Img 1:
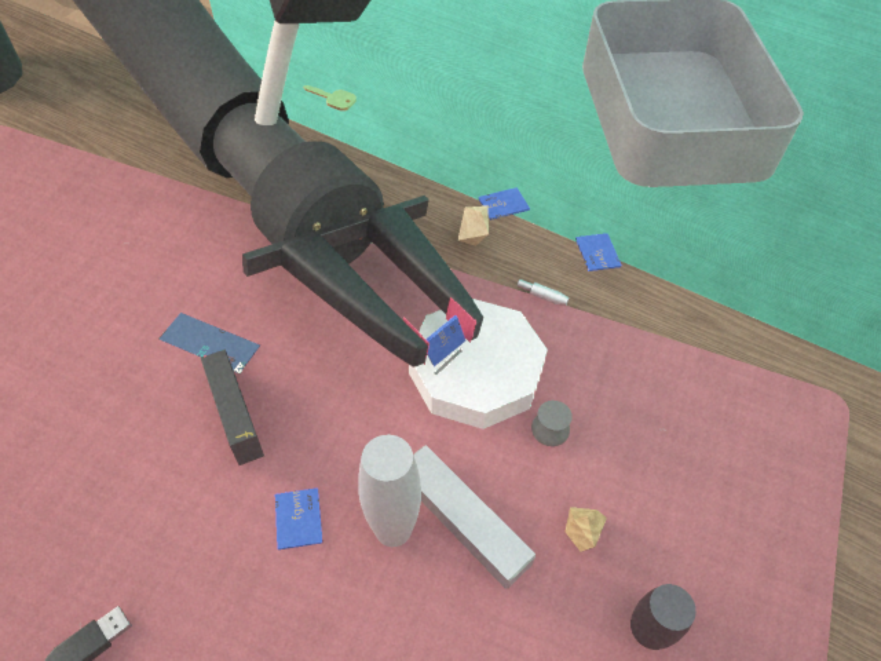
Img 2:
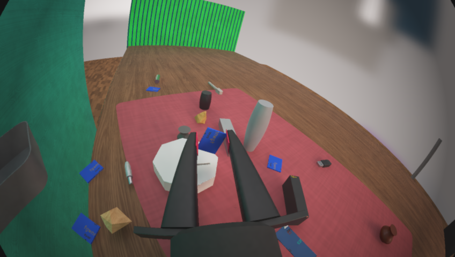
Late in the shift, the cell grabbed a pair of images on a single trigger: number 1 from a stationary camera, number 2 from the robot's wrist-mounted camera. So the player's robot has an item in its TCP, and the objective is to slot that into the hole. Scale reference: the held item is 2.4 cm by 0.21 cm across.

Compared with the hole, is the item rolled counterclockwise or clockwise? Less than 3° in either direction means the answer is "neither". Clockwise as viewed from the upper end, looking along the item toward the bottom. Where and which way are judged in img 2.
Clockwise
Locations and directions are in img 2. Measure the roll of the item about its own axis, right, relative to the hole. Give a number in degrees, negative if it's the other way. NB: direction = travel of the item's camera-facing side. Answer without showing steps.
-11
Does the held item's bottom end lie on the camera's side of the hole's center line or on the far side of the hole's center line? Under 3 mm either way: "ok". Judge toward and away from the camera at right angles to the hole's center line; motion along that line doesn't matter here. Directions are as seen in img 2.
Far side
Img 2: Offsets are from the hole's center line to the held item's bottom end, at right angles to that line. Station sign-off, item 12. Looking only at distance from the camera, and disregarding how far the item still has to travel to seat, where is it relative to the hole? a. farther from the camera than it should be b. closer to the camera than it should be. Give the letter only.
a
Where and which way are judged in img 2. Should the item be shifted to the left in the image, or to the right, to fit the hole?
It should be shifted to the left.
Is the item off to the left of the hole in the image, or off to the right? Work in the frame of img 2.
It's off to the right.
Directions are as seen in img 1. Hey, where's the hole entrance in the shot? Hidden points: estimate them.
[448, 361]
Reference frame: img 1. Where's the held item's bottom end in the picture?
[449, 352]
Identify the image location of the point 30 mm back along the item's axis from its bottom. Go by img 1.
[440, 331]
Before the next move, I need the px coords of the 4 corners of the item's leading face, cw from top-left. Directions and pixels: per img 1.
[432, 364], [463, 338], [466, 341], [434, 367]
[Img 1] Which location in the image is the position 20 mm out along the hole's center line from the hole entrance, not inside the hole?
[449, 342]
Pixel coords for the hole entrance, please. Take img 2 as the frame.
[200, 164]
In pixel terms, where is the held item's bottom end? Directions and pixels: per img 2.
[205, 151]
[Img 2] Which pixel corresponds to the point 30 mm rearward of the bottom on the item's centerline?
[216, 132]
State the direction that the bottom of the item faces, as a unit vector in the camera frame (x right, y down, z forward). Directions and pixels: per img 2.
[-0.48, 0.76, 0.44]
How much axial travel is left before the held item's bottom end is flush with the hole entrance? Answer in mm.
18 mm
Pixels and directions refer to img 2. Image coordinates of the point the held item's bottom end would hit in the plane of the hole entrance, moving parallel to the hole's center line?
[204, 161]
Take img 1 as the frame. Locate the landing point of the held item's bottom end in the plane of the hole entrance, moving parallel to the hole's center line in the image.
[448, 370]
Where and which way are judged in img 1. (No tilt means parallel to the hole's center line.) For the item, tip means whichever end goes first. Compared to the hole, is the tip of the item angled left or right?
Right.
